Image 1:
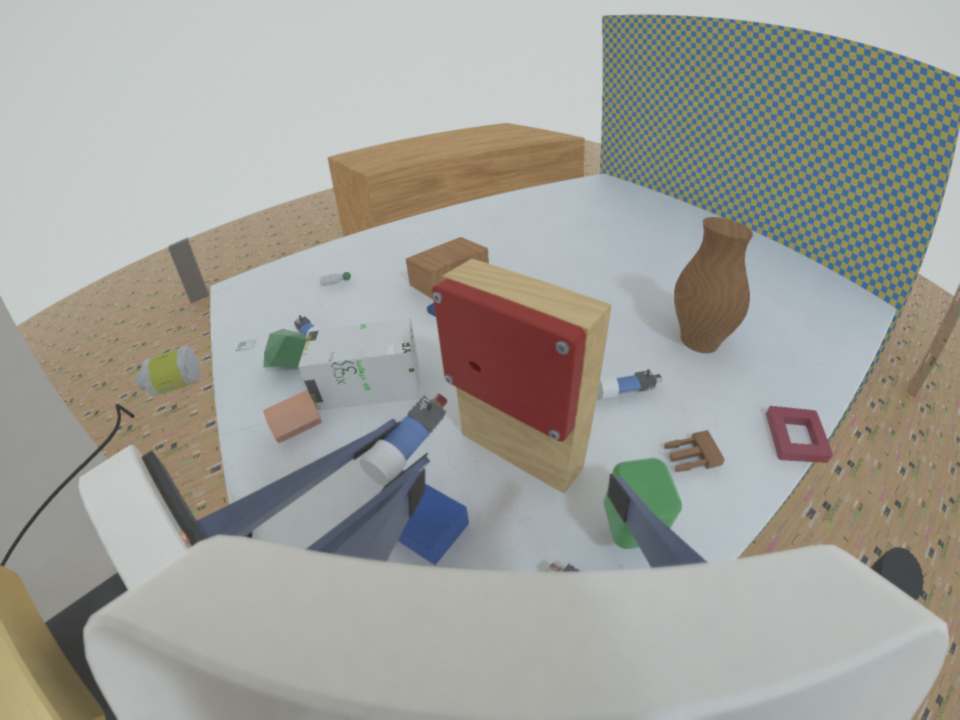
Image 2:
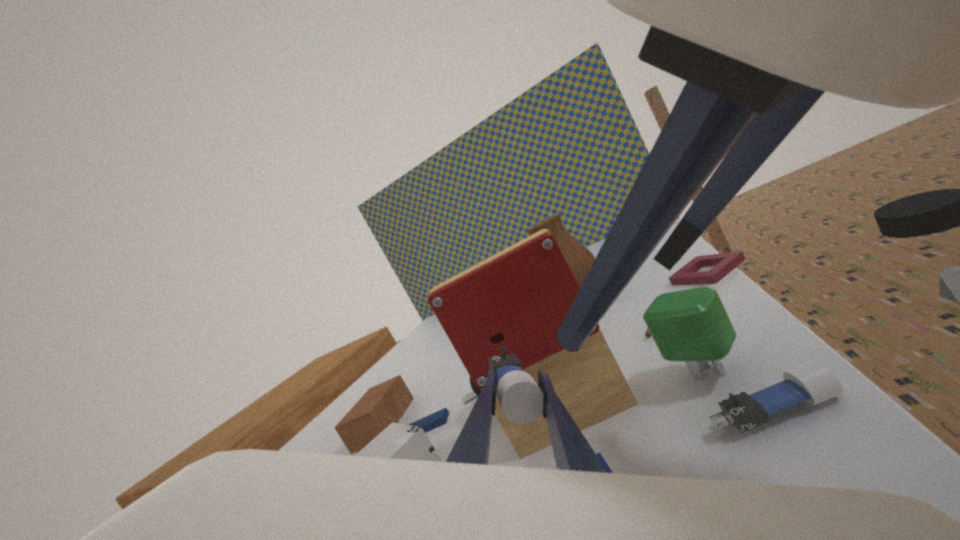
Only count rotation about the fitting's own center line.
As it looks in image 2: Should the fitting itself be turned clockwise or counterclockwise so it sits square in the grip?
clockwise
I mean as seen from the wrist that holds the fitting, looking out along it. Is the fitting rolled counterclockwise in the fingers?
yes
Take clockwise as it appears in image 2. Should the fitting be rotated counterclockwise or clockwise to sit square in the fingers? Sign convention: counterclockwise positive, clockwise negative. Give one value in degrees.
-7
